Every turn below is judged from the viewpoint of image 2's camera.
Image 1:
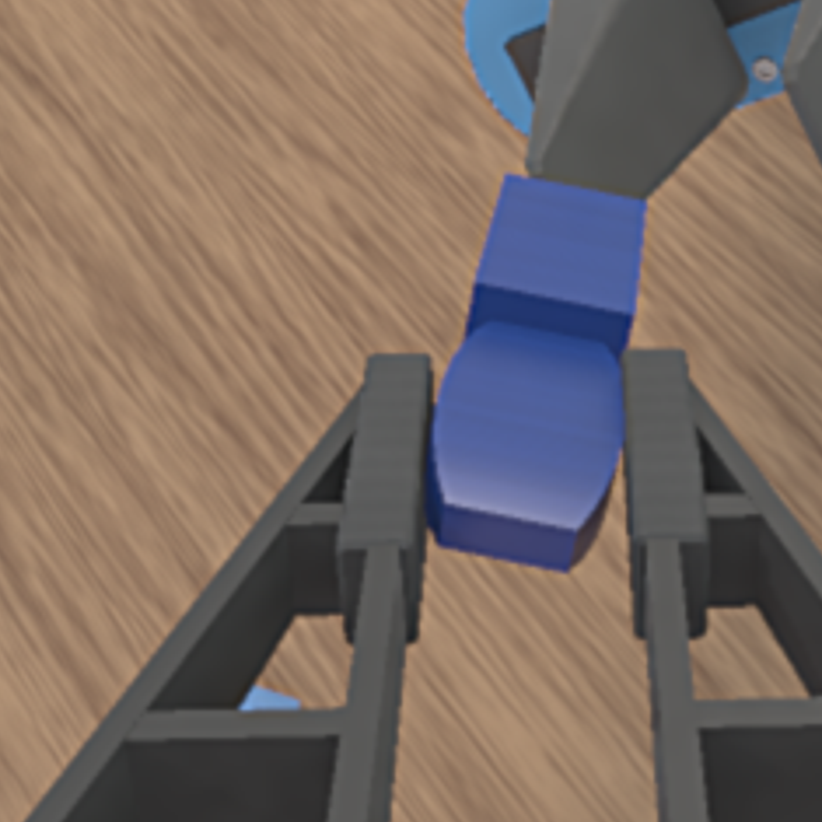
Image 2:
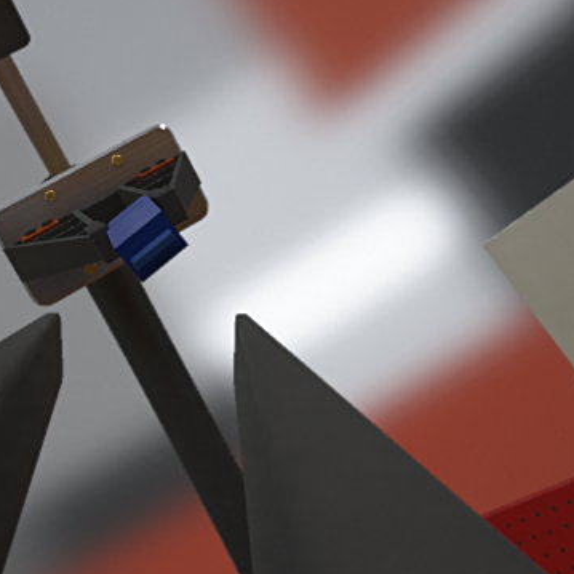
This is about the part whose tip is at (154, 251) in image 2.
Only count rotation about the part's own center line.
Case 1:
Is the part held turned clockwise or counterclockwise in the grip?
counterclockwise
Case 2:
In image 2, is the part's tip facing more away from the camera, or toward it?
toward
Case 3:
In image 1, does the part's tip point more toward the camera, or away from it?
away
